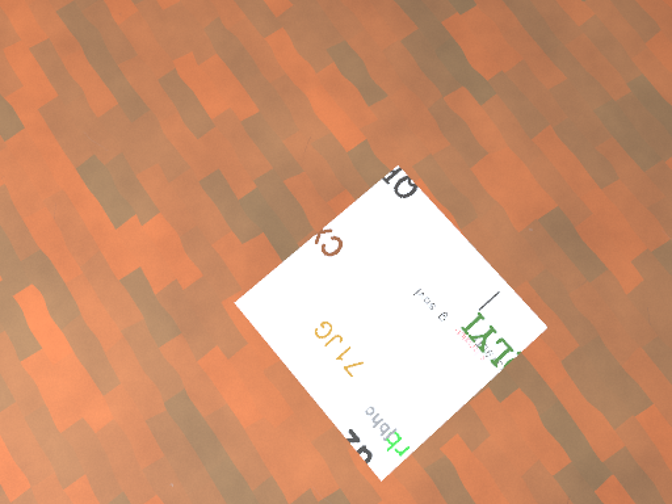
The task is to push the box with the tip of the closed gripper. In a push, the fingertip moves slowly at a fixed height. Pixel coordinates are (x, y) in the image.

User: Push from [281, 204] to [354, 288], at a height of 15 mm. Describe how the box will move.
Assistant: It slides along with almost no turn.
